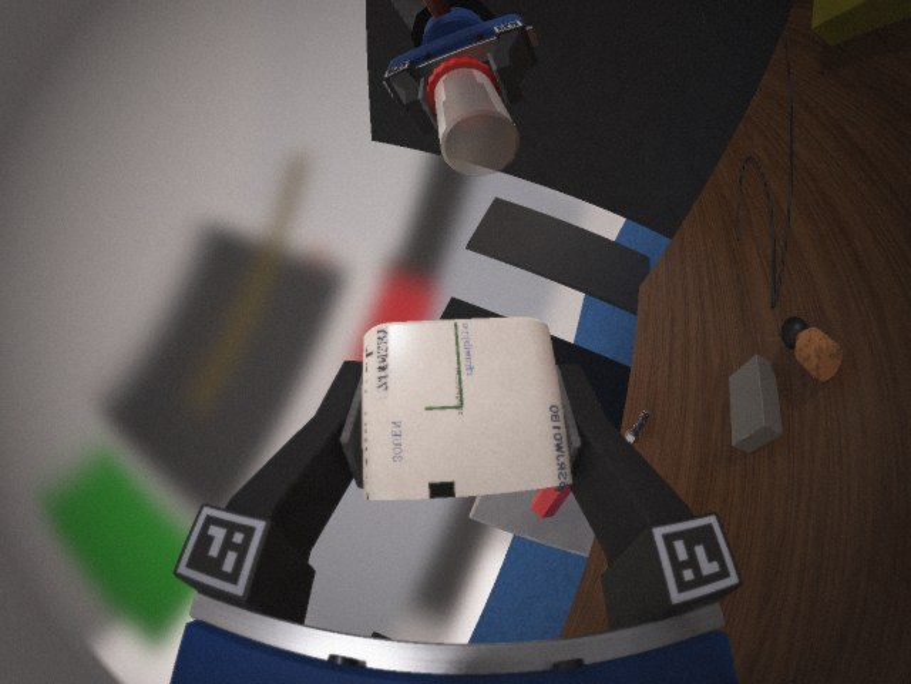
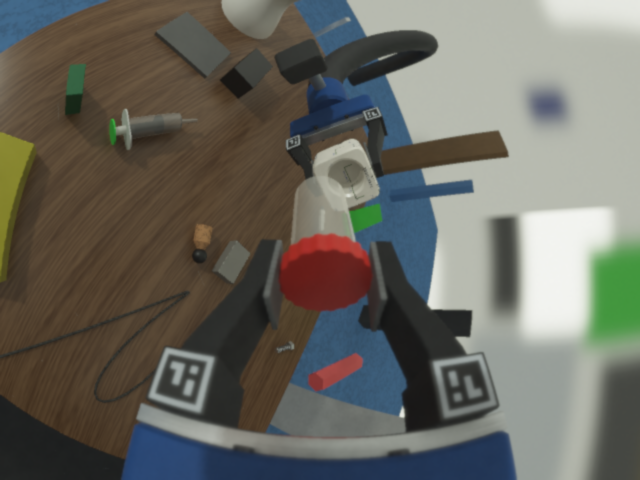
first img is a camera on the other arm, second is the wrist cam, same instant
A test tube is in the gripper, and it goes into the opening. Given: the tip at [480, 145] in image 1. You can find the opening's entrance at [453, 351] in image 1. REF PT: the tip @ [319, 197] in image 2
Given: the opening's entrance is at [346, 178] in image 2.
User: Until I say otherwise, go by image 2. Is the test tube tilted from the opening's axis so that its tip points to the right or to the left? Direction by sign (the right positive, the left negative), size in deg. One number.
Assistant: -3
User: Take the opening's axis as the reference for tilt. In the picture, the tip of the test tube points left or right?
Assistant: left
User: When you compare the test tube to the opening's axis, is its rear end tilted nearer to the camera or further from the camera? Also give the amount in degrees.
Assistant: 7° further
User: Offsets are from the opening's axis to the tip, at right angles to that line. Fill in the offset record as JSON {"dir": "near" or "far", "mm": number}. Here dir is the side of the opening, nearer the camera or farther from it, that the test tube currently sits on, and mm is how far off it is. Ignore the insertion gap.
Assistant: {"dir": "near", "mm": 13}
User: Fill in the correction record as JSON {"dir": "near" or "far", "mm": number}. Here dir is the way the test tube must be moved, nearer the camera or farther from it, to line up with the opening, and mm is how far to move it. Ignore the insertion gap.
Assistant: {"dir": "far", "mm": 13}
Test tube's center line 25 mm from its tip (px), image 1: [472, 118]
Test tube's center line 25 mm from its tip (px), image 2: [321, 223]
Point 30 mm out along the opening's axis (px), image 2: [348, 191]
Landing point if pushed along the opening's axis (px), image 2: [322, 165]
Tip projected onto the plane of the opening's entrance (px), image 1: [511, 320]
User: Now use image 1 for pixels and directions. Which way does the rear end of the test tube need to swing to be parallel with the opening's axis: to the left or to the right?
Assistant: Right
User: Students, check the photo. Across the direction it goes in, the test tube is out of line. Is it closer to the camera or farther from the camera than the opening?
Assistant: Closer
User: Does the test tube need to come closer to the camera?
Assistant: No.
